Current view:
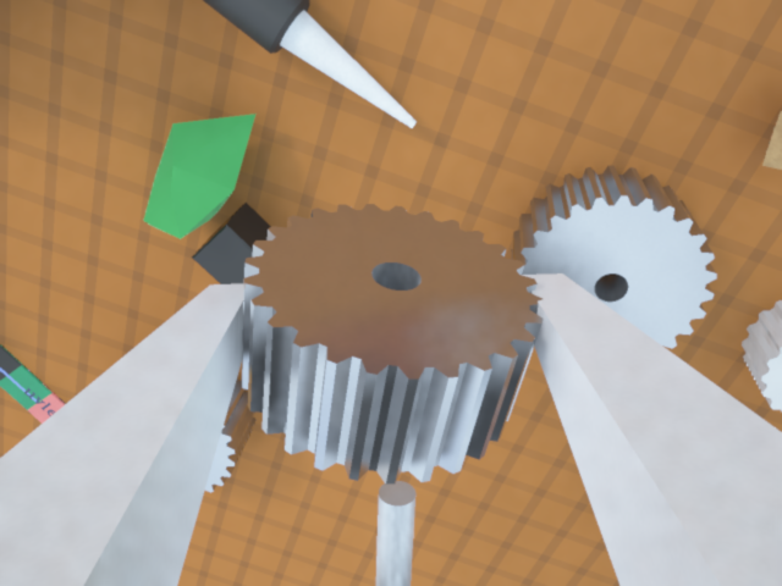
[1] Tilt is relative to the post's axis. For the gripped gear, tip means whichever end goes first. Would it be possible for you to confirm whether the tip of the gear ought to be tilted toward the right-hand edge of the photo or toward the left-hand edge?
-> It ought to be tilted toward the right-hand edge.
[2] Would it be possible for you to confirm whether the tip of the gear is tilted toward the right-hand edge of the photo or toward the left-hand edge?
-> It is tilted toward the left-hand edge.
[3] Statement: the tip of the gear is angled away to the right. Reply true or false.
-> false
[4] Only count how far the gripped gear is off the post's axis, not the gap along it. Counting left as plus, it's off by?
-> 4.6 mm
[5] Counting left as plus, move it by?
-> -4.6 mm
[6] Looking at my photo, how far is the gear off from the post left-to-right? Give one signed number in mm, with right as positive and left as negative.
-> -4.6 mm
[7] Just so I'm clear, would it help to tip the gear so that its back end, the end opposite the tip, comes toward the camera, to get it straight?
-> No
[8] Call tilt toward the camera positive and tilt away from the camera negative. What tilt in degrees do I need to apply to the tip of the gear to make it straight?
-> +11°
